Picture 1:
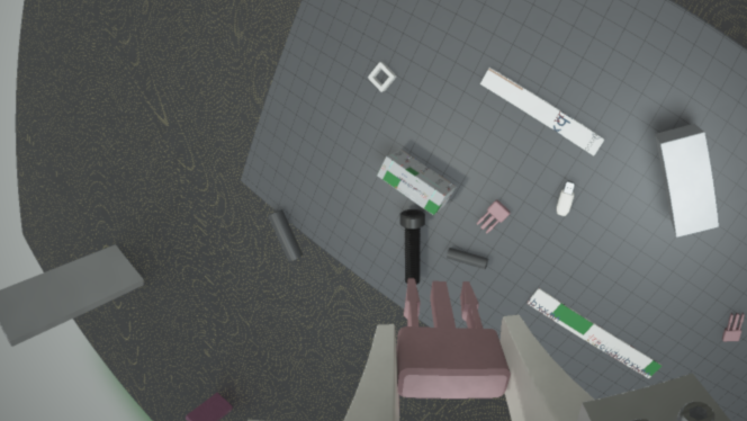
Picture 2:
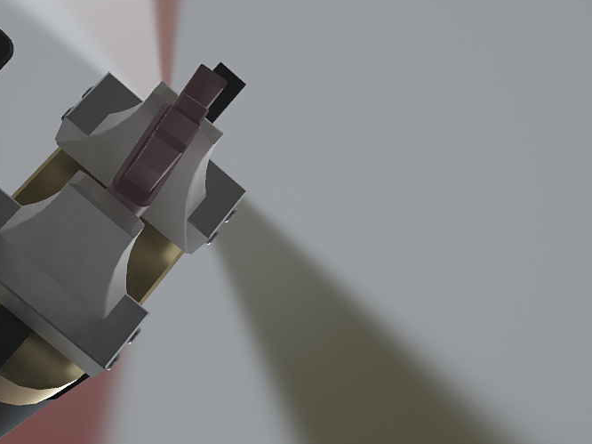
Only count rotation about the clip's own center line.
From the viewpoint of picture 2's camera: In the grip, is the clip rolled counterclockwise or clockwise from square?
Counterclockwise
